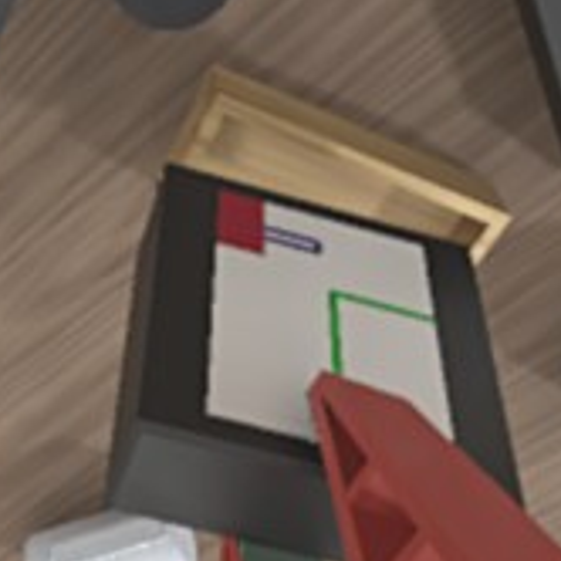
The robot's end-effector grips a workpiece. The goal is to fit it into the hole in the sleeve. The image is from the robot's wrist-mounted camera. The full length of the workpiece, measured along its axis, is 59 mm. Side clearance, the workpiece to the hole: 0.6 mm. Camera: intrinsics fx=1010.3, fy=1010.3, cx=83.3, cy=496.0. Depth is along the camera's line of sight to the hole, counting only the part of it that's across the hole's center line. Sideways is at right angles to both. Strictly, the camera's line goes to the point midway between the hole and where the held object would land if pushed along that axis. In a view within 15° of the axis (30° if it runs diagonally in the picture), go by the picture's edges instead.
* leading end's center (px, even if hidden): (299, 244)
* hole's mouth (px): (333, 217)
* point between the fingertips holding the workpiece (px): (309, 464)
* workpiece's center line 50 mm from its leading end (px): (306, 468)
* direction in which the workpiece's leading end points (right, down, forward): [0.12, -0.76, 0.64]
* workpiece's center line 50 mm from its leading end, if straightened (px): (346, 438)
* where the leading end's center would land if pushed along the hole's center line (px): (290, 208)

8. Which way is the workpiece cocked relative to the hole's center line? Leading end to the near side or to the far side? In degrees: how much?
near side, 4°

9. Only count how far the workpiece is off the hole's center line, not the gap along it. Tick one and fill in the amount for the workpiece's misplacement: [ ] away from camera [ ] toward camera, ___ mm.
Toward camera, 4.5 mm

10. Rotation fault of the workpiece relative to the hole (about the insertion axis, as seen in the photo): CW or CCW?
CCW

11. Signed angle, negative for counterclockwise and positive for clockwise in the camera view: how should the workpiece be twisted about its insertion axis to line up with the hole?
8°

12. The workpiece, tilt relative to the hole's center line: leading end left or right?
right

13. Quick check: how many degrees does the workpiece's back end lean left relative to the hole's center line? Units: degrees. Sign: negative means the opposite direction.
7

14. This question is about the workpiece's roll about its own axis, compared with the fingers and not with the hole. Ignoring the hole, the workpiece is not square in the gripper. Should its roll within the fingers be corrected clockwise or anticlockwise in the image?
Clockwise

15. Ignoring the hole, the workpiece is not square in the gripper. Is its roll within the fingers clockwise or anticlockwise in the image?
Anticlockwise

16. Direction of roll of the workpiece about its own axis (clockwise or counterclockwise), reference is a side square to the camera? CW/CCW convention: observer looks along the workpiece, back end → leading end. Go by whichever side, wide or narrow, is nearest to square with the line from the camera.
clockwise
